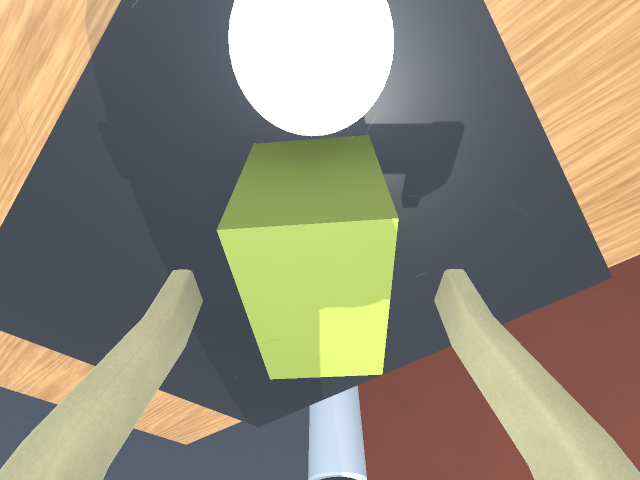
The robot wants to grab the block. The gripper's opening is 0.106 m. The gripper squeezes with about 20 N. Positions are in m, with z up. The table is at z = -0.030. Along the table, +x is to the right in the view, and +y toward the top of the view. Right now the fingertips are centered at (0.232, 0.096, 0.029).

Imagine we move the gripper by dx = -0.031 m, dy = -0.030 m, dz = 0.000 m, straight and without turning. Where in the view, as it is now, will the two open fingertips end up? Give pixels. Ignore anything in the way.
(150, 327) and (362, 327)

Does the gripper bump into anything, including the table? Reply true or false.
true
